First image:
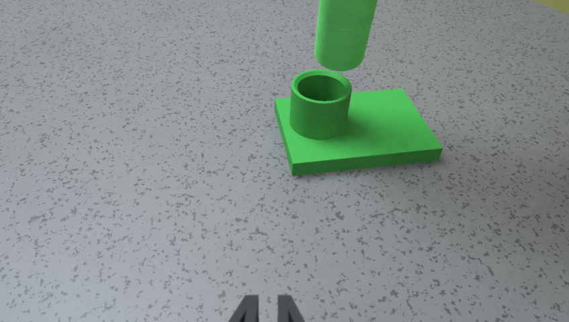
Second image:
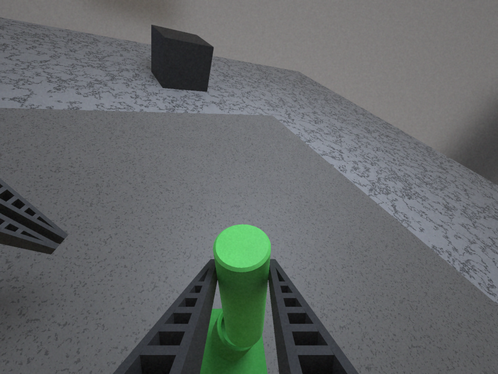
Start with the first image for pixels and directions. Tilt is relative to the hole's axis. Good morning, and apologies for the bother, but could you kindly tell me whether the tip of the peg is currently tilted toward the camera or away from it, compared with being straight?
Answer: Away
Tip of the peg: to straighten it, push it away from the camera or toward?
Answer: Toward
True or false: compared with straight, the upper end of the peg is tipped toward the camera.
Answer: True
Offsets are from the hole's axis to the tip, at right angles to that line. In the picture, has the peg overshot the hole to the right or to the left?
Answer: It has overshot to the right.
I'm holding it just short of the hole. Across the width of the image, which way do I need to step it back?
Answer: To the left.
